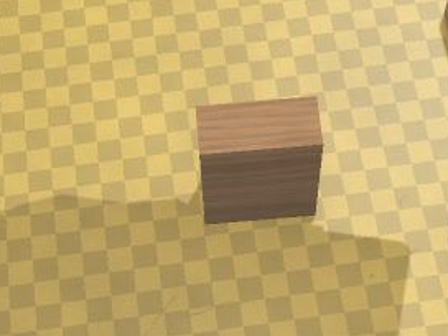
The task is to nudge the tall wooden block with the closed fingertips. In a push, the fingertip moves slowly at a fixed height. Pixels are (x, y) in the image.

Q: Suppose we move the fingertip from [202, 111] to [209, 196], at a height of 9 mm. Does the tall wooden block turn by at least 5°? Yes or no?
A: Yes
